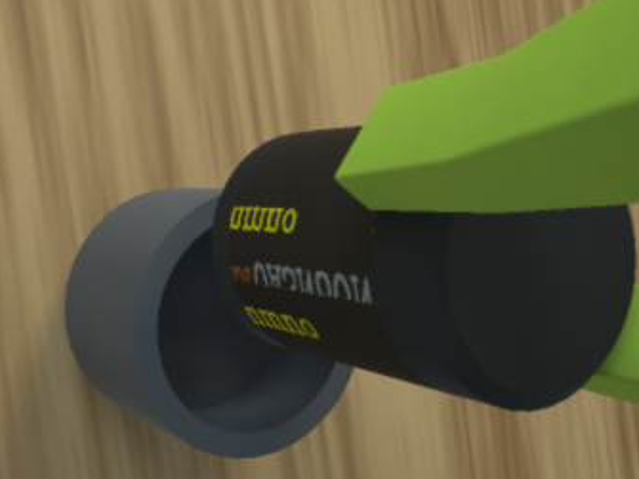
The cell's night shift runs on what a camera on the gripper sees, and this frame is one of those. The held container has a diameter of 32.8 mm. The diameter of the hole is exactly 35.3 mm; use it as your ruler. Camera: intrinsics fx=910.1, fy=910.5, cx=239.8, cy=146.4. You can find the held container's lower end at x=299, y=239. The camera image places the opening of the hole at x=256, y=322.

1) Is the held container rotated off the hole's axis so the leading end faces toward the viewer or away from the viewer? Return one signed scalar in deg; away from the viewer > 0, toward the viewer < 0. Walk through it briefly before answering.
If it were straight, the held container would be seen about 33° from end-on
It's seen about 33° from end-on
Its back end leans 33 - 33 = 0°
So: 0
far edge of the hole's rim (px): x=343, y=334
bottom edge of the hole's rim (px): x=238, y=432
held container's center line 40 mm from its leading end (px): x=488, y=255
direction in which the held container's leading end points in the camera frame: [-0.49, 0.04, 0.87]
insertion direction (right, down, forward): [-0.49, 0.04, 0.87]
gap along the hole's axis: 10.0 mm
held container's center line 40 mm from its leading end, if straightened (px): x=488, y=255
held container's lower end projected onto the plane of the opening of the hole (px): x=265, y=236
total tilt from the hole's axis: 0°
